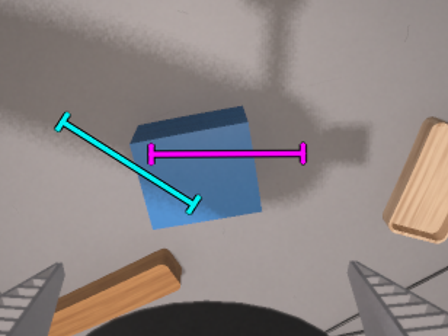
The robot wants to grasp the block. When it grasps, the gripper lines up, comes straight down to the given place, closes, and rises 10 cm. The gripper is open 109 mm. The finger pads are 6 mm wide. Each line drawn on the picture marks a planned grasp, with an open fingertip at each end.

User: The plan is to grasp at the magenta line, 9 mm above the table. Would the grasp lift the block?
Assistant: No
